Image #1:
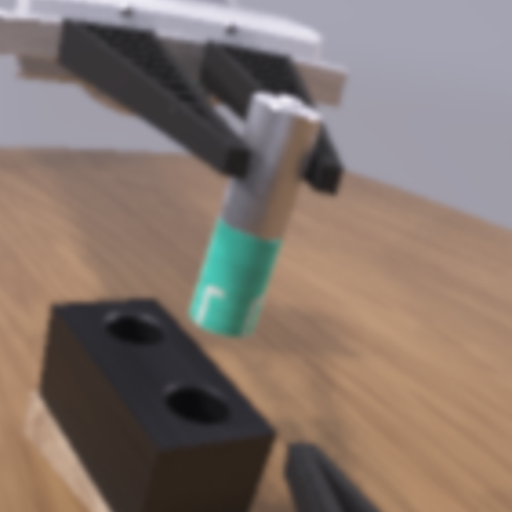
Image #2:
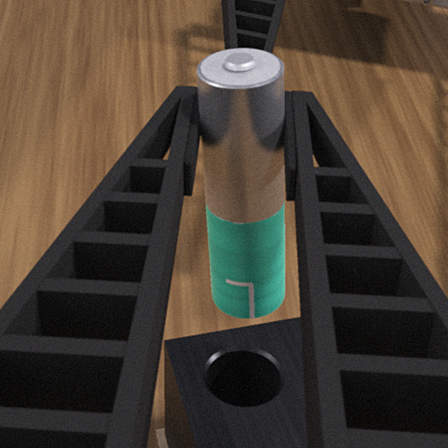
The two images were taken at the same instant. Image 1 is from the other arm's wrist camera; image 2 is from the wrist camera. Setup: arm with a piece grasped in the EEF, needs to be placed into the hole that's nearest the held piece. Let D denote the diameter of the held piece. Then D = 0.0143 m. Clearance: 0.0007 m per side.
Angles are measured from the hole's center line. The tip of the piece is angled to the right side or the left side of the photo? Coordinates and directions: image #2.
It is angled to the right side.

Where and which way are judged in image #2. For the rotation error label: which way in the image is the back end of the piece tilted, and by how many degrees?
Left, 3.9°

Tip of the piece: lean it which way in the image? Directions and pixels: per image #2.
Left

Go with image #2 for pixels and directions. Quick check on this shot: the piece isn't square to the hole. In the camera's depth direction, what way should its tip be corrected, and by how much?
Toward the camera, 3.6°

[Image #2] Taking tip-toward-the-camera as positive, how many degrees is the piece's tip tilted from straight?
-3.6 degrees
